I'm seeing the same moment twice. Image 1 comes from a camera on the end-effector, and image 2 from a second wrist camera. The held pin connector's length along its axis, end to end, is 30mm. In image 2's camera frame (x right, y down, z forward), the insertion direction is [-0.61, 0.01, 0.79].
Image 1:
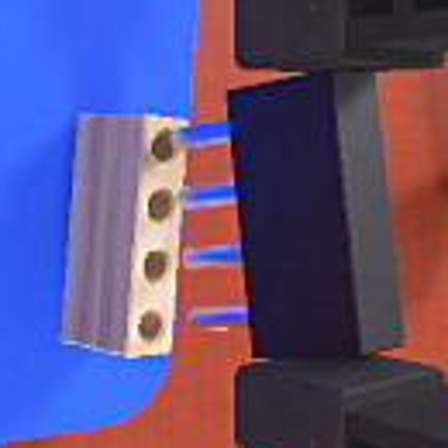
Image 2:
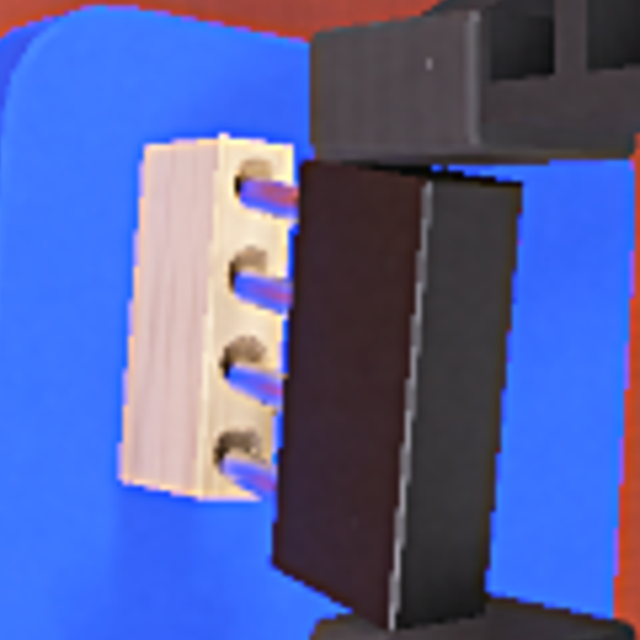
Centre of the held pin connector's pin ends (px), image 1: (187, 228)
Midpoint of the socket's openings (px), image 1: (159, 235)
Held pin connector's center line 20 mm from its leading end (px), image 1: (300, 216)
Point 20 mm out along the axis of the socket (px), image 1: (268, 248)
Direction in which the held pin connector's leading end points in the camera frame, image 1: [-0.77, 0.14, 0.63]
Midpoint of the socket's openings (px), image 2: (247, 318)
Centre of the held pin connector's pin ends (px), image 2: (246, 331)
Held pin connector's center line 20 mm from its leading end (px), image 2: (377, 377)
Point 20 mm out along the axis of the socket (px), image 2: (380, 325)
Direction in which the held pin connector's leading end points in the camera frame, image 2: [-0.59, -0.14, 0.79]
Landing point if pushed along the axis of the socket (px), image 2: (227, 330)
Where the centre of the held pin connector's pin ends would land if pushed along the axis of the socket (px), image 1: (171, 226)
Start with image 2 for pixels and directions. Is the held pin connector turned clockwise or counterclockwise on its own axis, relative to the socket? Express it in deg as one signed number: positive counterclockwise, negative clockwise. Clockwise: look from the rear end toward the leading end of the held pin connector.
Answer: 5
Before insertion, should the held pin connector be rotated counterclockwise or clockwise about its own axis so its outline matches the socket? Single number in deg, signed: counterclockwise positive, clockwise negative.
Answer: -5
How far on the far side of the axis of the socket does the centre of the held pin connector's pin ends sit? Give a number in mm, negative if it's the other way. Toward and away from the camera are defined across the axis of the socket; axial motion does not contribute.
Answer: -2.1
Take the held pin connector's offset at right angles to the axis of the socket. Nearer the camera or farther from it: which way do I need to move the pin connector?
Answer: Farther from it.
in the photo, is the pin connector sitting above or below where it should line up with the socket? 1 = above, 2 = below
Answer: 2
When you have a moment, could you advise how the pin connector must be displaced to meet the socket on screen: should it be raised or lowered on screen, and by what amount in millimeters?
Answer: Raised, 1.2 mm
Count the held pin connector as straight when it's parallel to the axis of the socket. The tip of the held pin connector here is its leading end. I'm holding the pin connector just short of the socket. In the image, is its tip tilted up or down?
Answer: Up
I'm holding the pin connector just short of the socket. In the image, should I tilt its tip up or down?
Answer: Down
